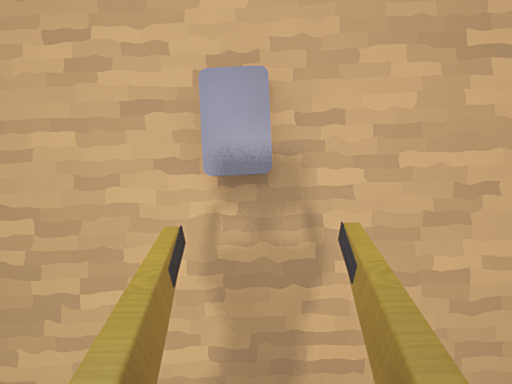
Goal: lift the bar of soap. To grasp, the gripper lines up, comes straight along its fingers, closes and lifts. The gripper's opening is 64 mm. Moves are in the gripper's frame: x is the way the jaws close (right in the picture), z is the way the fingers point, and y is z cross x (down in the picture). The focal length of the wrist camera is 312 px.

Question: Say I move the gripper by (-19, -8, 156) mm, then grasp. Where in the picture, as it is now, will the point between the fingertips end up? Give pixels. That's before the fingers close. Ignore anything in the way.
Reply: (233, 90)

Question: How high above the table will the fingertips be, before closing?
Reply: 6 mm

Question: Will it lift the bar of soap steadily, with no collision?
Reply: Yes.
